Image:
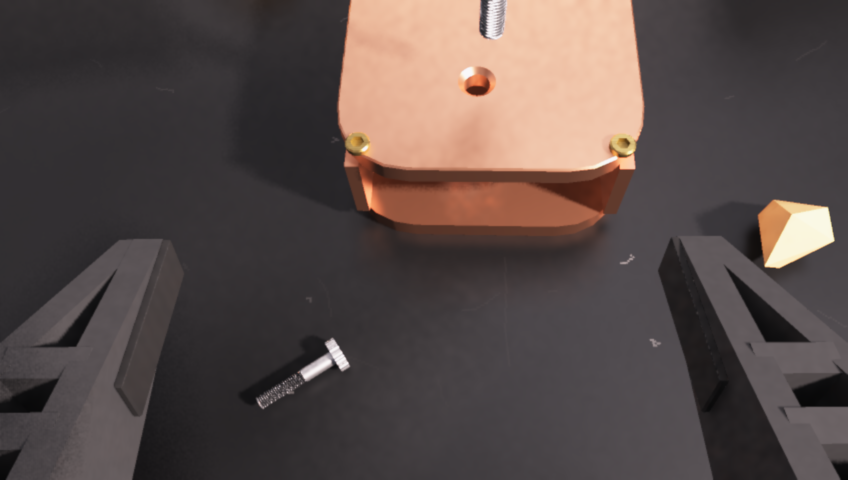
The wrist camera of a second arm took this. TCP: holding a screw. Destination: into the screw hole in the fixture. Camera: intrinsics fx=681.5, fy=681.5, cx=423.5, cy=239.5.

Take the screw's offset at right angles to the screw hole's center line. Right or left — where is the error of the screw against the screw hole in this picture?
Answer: Right
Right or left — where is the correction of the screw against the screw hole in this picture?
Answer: Left
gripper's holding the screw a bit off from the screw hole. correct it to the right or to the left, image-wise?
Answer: to the left
